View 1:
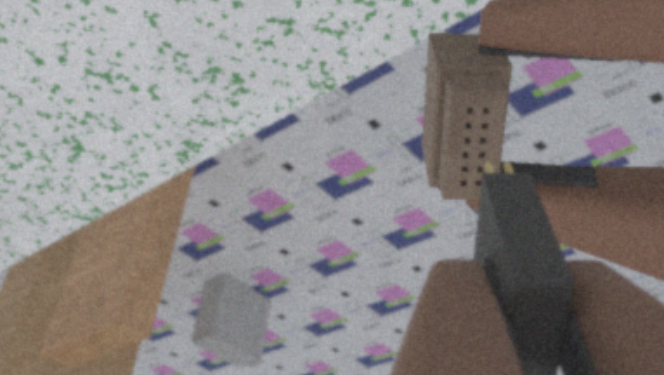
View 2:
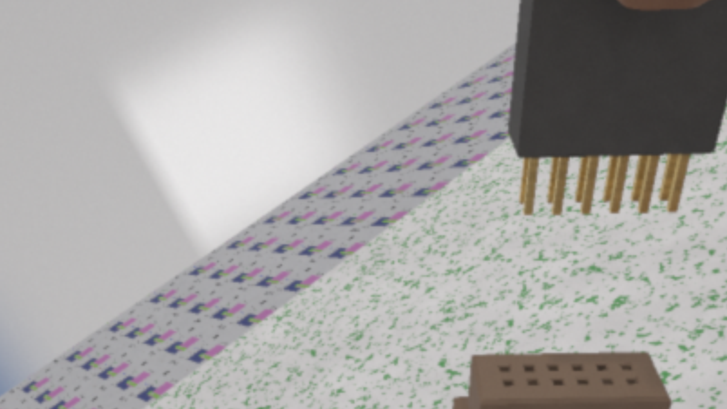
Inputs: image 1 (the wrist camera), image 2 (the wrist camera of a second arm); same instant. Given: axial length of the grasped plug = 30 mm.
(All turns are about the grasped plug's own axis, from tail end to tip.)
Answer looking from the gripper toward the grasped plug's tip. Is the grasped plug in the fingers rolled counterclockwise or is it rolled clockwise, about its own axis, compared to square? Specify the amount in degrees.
0.0°
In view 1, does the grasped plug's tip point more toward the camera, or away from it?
Away
